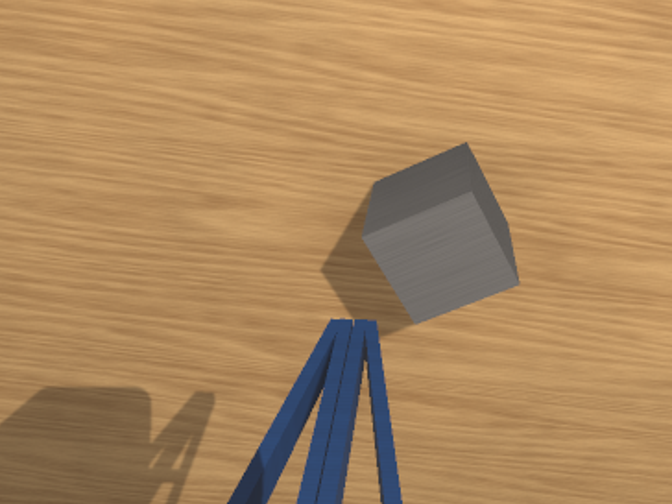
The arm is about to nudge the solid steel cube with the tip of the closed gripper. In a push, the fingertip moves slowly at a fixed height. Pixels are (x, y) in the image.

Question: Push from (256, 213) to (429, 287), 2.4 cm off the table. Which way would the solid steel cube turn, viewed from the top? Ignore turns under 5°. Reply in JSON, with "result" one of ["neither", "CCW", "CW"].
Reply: {"result": "CCW"}

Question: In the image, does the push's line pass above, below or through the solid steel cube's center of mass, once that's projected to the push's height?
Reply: Below it

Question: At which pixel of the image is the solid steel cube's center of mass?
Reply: (442, 230)

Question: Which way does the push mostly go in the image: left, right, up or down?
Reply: right
